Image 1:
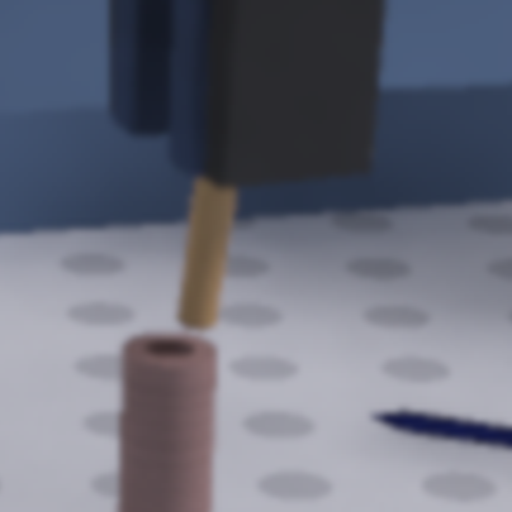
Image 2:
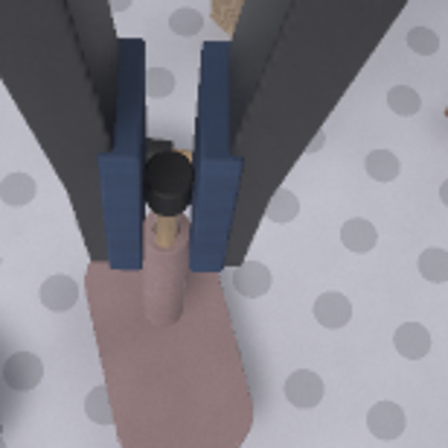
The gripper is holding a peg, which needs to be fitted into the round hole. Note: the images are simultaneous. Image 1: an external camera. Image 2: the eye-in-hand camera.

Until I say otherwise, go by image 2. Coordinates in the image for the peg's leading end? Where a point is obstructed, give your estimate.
(165, 238)
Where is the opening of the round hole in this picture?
(166, 229)
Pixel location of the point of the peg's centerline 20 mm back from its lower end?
(167, 209)
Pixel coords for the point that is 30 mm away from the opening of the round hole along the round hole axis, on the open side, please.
(169, 164)
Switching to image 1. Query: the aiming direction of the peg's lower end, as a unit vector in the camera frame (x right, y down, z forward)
[-0.15, 0.91, 0.39]
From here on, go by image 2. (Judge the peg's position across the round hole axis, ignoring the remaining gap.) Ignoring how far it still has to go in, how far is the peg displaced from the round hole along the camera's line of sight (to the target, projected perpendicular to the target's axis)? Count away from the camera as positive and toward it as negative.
-3 mm
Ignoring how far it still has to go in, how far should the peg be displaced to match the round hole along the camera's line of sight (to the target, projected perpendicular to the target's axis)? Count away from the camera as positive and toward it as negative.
+3 mm
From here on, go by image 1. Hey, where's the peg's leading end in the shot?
(195, 326)
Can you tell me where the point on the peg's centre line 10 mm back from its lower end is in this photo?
(209, 234)
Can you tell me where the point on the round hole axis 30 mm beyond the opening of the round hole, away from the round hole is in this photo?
(178, 67)
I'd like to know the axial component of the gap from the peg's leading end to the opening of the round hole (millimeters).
2
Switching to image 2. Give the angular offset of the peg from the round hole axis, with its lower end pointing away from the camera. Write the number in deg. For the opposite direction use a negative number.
+7
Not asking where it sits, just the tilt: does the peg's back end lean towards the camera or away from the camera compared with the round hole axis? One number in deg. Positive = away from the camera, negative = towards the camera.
-7
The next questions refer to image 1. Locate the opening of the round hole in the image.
(169, 348)
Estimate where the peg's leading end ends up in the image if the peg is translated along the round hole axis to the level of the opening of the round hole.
(195, 345)
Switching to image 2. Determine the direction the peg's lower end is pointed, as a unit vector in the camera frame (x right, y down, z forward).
[-0.01, 0.25, 0.97]
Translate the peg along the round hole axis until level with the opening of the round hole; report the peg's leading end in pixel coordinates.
(165, 241)
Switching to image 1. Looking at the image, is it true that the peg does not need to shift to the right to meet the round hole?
Yes
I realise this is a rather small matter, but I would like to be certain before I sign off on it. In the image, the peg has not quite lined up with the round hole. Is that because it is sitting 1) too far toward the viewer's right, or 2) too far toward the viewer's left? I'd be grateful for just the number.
1
